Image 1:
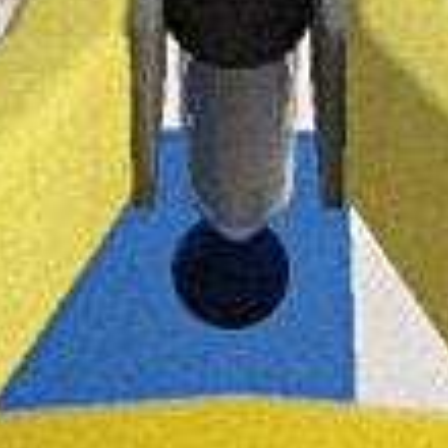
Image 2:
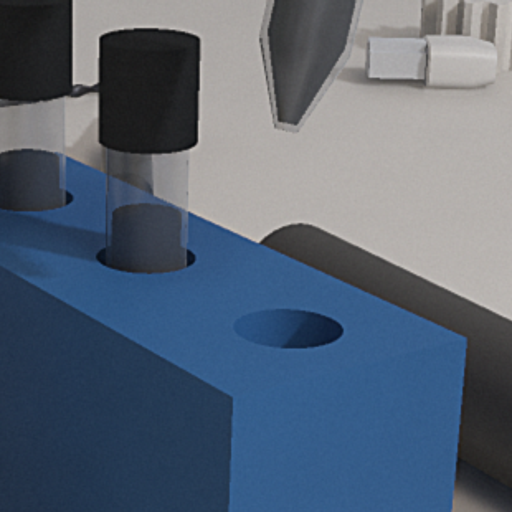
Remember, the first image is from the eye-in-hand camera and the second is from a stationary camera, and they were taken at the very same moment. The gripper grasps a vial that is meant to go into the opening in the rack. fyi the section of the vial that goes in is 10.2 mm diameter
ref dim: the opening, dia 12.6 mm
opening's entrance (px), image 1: (230, 270)
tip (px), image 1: (238, 229)
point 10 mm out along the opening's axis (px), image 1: (239, 251)
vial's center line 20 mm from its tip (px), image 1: (238, 117)
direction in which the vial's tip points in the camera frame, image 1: [0.00, 0.57, 0.82]
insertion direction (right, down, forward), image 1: [-0.09, 0.30, 0.95]
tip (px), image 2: (285, 130)
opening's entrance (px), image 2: (288, 328)
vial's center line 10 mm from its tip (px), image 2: (306, 40)
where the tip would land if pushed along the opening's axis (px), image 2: (276, 325)
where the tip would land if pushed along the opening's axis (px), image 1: (218, 275)
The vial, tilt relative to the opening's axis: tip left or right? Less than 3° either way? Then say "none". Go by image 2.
left
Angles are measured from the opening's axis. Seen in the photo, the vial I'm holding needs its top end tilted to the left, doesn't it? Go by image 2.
Yes
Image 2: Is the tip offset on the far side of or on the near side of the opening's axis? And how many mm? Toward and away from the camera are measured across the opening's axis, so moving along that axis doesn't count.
1 mm to the far side
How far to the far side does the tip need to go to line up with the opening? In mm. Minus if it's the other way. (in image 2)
-1
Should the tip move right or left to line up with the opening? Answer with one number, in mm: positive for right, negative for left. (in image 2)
1
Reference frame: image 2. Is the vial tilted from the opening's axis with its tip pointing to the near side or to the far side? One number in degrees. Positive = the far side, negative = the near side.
-14
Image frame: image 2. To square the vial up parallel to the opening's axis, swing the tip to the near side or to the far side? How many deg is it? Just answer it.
14° to the far side
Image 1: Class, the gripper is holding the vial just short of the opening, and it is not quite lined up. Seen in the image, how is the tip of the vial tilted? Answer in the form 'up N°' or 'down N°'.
down 17°
